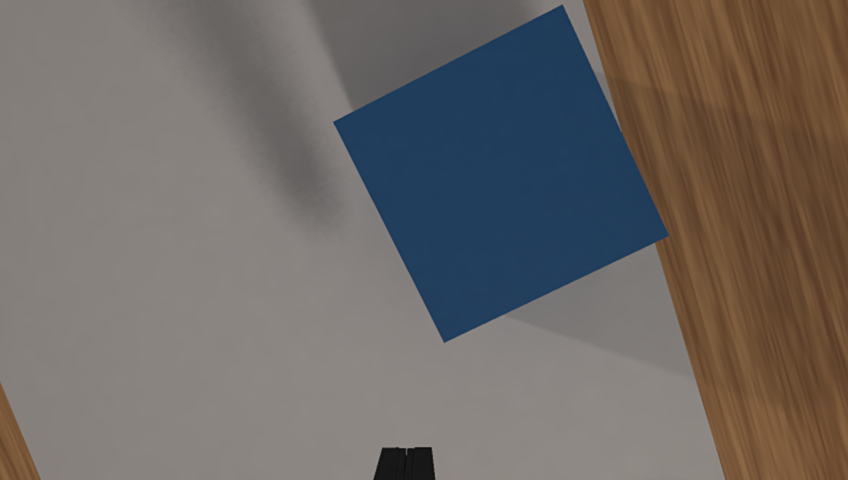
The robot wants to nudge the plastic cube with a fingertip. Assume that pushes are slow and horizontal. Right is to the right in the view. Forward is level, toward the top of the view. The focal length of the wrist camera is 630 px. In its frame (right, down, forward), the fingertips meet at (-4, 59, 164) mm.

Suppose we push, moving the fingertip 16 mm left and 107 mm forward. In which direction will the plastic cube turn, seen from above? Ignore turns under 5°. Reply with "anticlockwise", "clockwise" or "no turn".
clockwise
